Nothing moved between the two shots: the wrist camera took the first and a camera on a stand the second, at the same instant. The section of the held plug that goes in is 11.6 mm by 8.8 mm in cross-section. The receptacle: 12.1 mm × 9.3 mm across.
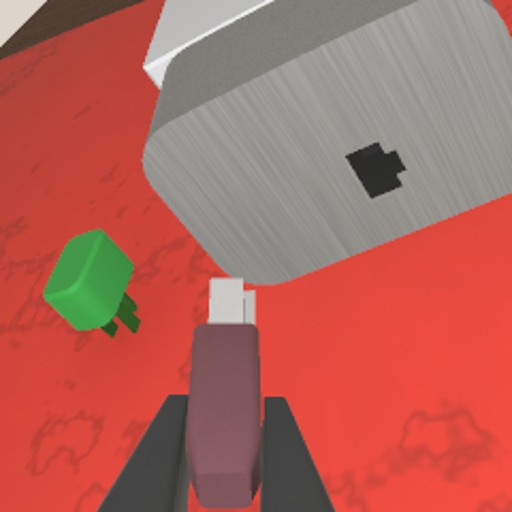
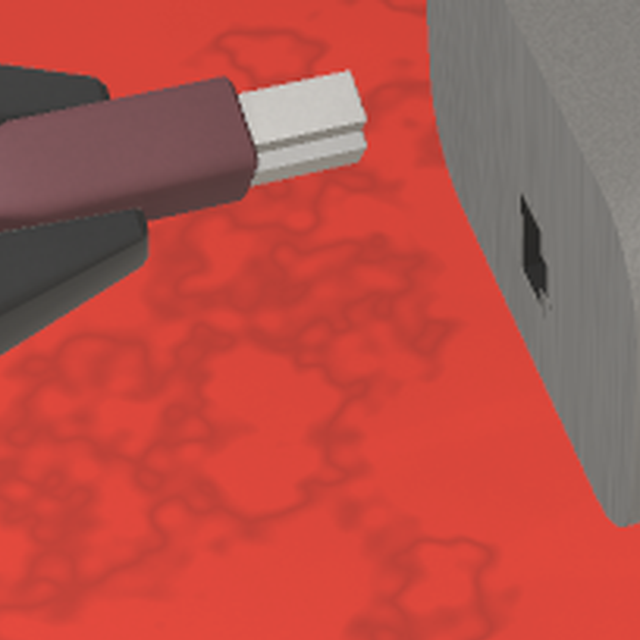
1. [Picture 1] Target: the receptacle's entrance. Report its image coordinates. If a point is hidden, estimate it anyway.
(374, 171)

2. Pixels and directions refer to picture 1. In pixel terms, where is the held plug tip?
(227, 299)

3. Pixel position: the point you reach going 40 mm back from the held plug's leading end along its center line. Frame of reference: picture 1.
(225, 450)

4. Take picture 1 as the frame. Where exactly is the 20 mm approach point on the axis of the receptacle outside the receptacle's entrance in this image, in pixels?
(385, 238)

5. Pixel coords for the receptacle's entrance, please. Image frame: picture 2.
(531, 249)

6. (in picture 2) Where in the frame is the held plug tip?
(350, 113)

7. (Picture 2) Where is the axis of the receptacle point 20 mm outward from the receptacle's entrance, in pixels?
(365, 288)

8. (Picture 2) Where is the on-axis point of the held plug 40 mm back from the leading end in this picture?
(39, 181)

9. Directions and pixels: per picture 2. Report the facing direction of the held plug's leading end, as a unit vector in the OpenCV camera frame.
[0.89, -0.30, 0.35]

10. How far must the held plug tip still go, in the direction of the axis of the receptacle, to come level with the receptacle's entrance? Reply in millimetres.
11.5 mm

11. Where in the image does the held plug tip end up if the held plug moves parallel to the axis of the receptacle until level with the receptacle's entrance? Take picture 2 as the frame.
(437, 94)

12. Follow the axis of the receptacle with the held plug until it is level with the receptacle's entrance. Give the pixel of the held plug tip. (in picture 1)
(230, 261)

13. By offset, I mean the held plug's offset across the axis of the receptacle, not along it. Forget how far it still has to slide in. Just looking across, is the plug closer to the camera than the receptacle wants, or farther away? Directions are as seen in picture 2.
farther away

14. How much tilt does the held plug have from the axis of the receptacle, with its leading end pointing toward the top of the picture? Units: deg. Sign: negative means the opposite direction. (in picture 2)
0

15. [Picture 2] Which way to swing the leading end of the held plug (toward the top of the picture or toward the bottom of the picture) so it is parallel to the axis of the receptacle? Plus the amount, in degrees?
0°

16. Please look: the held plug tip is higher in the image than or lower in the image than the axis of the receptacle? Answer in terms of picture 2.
higher

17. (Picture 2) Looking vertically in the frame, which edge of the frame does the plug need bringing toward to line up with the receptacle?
The bottom edge

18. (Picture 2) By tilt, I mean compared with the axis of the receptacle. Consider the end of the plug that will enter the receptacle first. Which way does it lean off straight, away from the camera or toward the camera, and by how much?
Away from the camera, 8°

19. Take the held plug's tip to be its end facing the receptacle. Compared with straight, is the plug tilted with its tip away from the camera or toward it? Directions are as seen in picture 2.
It's tilted with its tip away from the camera.

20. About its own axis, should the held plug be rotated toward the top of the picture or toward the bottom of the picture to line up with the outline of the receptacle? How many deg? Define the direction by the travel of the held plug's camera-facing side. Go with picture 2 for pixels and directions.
up, 30°

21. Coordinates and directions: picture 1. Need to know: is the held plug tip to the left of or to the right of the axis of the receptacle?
left

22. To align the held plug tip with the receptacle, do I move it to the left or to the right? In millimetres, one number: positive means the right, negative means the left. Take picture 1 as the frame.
30.1
